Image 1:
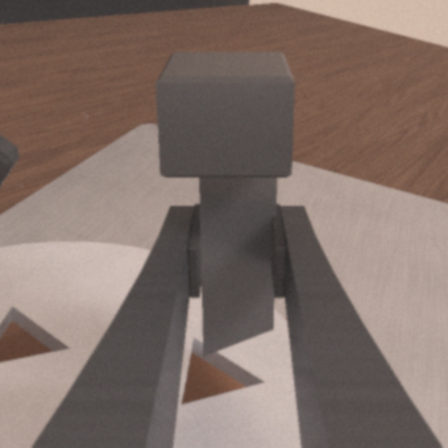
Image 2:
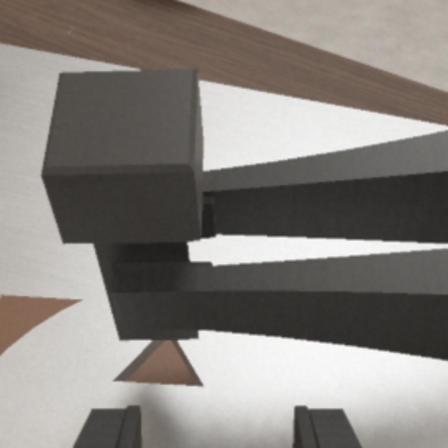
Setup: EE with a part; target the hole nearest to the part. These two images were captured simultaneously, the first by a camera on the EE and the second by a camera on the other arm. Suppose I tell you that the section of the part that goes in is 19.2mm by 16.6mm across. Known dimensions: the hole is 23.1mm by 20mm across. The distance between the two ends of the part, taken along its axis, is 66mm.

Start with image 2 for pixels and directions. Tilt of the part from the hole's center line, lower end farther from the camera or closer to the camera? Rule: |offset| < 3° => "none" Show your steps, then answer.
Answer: Lower end at (160, 321)
50 mm back along its center line: (134, 179)
If it were straight, that would be at (149, 151)
The difference has a component of 23.6 px closer to the camera
At about 3.13 px/mm, that's 23.6 / 3.13 = 7.5 mm
Its back end leans asin(7.5 / 50) = 9° that way, so its lower end points farther from the camera
=> Farther
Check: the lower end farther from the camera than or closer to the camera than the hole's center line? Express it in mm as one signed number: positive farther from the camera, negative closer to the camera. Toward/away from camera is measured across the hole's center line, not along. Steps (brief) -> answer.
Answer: Image 2: lower end at (160, 321), hole at (161, 363)
Image 1: lower end at (228, 331), hole at (213, 373)
Let g be the gap along the axis, d the offset away from image 2's camera, and s the offset to the right in image 2
s ≈ 0.5 mm
In image 2 it looks 10.0 mm out along the axis: 0.64 g + 0.77 d = 10.0
In image 1 it looks 1.6 mm across the axis (right is positive): 0.98 d + 0.21 s = 1.6
Solving: g = 13.8 mm, d = 1.5 mm
=> 1.5
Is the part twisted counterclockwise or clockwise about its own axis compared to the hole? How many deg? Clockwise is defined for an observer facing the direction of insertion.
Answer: Counterclockwise, 3°
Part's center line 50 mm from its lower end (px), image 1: (226, 136)
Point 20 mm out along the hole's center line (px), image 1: (225, 309)
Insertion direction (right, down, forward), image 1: [-0.16, 0.92, 0.36]
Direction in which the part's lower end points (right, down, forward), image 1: [0.00, 0.95, 0.32]
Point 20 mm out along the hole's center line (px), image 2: (158, 309)
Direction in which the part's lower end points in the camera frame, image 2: [0.05, 0.57, 0.82]
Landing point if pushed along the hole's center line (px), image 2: (163, 358)
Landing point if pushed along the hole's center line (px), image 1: (219, 374)
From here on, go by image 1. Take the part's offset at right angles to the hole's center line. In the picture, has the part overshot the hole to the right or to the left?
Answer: It has overshot to the right.
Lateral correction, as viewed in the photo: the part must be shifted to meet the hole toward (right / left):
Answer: Left
